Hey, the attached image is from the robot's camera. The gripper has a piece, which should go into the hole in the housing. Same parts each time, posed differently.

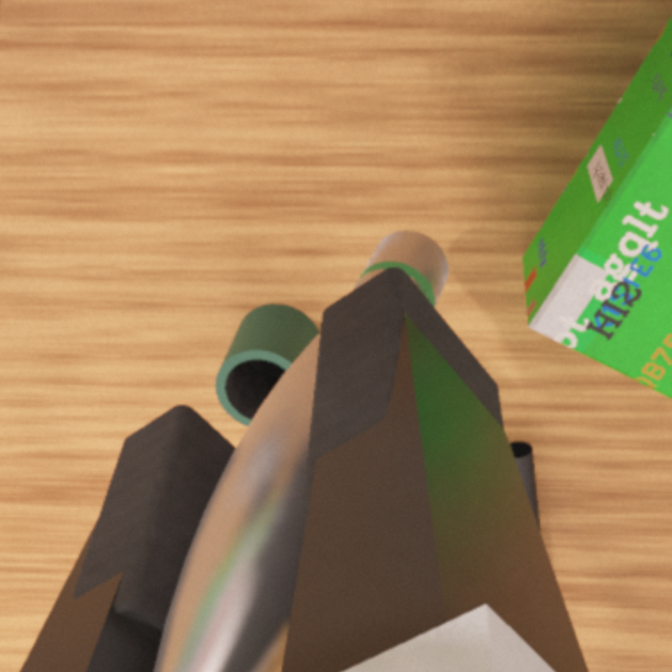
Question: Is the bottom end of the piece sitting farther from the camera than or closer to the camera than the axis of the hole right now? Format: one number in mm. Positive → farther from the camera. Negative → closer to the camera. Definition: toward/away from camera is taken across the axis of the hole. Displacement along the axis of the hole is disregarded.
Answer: -26

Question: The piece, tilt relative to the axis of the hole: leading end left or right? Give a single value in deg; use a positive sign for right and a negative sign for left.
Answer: 8
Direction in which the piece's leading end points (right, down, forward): [0.24, -0.63, 0.74]

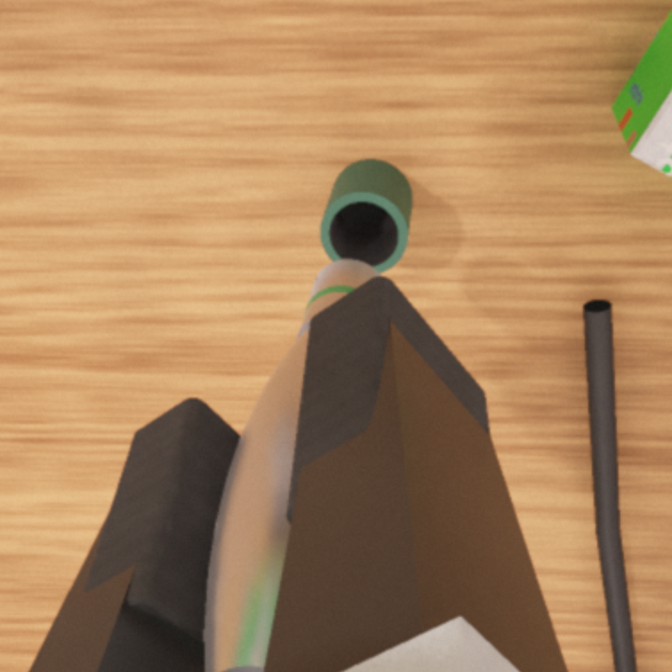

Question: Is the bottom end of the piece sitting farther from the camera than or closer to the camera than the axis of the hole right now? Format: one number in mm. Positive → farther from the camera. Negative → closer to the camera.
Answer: 0

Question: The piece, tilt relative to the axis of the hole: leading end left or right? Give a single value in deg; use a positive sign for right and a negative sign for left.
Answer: 0
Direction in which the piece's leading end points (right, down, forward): [0.05, -0.57, 0.82]
